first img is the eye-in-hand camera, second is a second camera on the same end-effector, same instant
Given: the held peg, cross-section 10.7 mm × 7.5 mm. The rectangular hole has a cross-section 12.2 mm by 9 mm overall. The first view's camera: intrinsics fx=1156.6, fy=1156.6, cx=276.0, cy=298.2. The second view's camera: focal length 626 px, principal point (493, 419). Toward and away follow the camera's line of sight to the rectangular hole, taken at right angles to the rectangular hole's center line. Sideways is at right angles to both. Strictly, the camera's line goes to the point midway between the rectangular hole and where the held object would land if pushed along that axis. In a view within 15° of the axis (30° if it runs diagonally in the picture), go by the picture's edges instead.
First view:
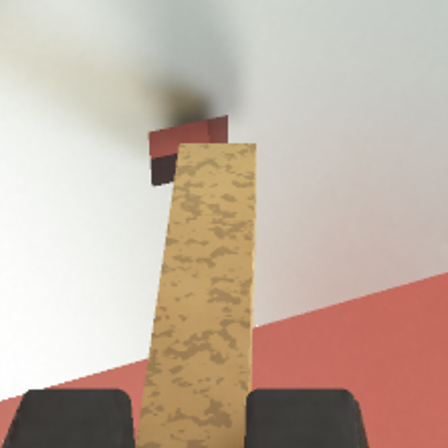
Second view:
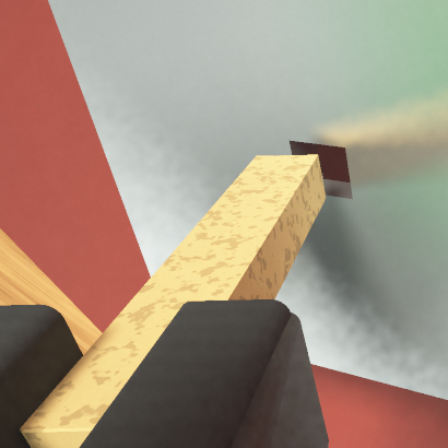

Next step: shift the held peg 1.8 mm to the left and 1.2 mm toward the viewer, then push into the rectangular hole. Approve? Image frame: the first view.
No. Tilt the held peg's rear end 20° to the right and 16° away from the viewer, pivoting on its tip. Then make that move, and push it straight in.

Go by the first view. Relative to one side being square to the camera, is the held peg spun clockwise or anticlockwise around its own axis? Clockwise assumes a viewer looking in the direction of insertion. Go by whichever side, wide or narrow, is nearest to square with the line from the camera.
Anticlockwise
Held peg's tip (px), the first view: (218, 165)
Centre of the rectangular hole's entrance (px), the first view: (189, 151)
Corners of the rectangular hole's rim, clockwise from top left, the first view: (148, 132), (227, 115), (229, 169), (152, 187)
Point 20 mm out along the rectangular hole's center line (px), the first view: (246, 219)
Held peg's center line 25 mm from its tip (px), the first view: (210, 263)
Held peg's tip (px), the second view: (292, 176)
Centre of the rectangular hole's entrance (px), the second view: (321, 170)
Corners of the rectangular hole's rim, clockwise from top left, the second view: (289, 140), (345, 147), (352, 199), (298, 190)
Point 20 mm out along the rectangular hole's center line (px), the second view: (245, 205)
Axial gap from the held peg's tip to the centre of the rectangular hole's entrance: 5.5 mm
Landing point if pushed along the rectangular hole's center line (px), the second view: (311, 168)
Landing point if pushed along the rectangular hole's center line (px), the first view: (203, 148)

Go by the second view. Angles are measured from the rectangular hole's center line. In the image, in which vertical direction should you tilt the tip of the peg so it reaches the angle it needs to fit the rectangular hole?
Down

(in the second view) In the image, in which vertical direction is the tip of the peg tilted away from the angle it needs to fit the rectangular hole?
Up
